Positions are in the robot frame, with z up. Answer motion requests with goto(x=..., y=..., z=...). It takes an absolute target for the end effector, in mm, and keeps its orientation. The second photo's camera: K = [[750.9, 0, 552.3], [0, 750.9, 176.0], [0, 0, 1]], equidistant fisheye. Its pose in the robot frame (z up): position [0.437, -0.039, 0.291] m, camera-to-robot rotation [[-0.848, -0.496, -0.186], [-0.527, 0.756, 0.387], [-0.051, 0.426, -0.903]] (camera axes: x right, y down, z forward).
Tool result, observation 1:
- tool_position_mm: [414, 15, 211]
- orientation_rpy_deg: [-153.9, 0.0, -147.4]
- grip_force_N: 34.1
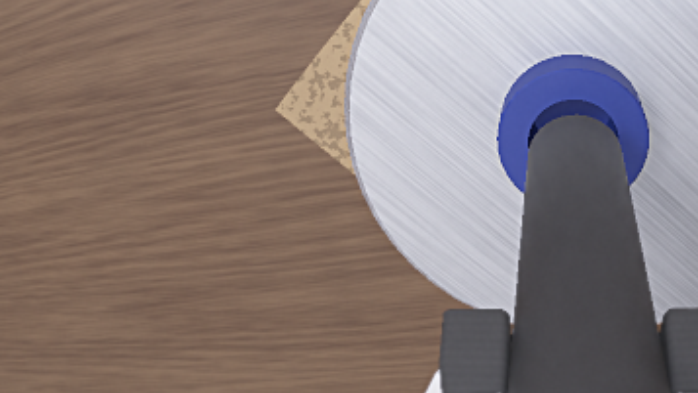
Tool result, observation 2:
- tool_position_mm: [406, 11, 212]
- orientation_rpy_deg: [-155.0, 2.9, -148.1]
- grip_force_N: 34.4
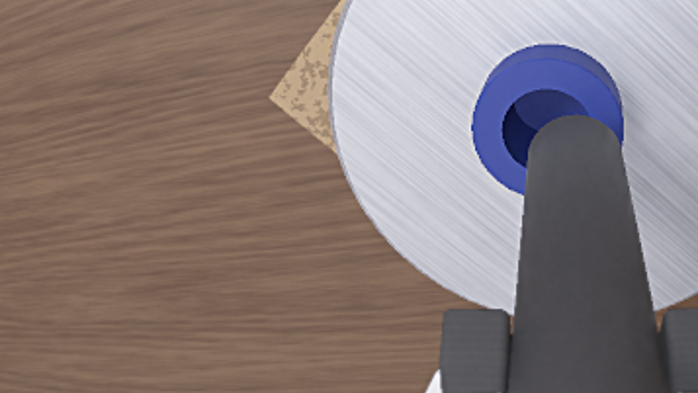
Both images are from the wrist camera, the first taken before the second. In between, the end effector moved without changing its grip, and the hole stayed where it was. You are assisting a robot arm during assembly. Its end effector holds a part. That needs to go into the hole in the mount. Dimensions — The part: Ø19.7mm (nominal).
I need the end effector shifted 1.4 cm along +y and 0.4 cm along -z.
goto(x=406, y=25, z=208)

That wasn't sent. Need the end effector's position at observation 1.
[414, 15, 211]
